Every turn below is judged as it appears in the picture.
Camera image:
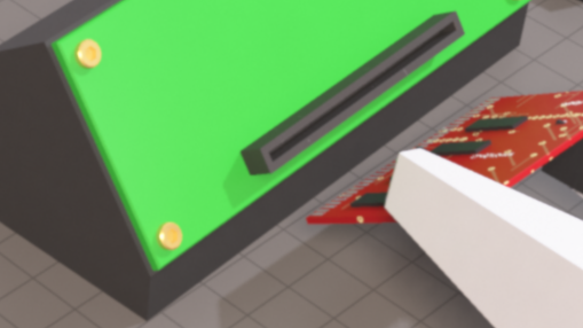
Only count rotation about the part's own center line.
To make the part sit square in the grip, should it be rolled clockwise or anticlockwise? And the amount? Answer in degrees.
Clockwise, 16 deg
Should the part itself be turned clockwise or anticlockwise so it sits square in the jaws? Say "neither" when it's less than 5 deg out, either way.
Clockwise
